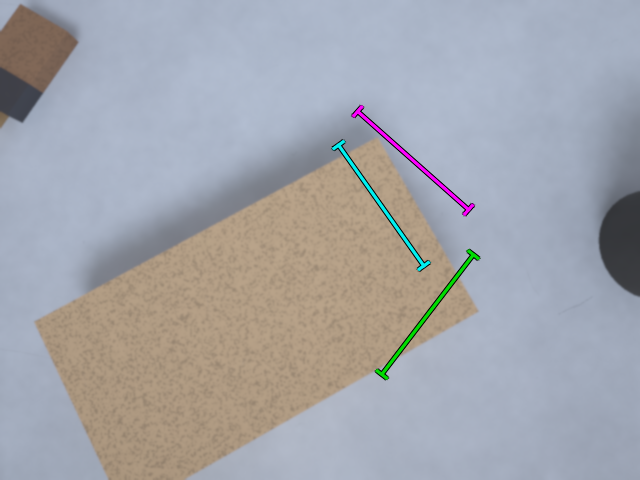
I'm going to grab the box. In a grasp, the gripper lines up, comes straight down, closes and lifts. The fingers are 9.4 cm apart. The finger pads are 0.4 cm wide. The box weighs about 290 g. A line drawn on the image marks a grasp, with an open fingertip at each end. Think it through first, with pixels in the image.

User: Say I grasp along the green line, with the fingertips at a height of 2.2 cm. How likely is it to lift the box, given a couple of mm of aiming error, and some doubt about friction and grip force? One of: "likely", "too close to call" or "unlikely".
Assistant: Open fingertips: (381, 374) and (473, 254)
Way in: clear.
The fingers overlap it by 2.4 cm from their tips.
They meet a corner or a slope.
That's too steep for friction to hold.
Answer: unlikely
